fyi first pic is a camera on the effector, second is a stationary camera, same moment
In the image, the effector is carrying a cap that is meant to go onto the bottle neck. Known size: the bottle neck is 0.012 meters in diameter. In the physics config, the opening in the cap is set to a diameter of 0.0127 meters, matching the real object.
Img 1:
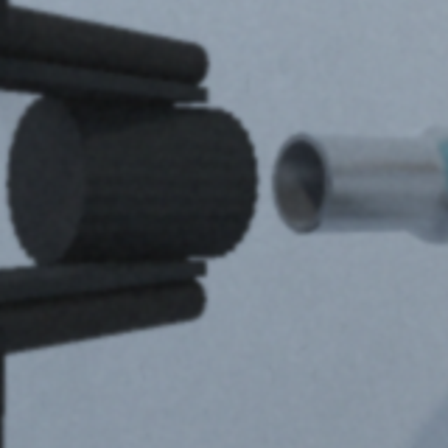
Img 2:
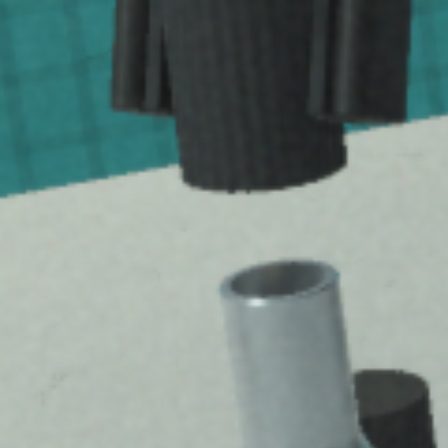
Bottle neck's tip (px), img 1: [299, 182]
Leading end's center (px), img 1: [213, 183]
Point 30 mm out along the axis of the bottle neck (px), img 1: [44, 179]
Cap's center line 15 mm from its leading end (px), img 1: [84, 180]
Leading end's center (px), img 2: [264, 170]
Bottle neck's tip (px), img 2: [278, 279]
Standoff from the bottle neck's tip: 11.4 mm
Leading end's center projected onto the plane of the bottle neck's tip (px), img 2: [280, 279]
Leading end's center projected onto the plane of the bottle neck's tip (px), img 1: [300, 184]

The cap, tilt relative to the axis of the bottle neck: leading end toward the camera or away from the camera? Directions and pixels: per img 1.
Away

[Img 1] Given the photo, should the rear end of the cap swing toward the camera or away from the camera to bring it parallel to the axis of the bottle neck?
Away
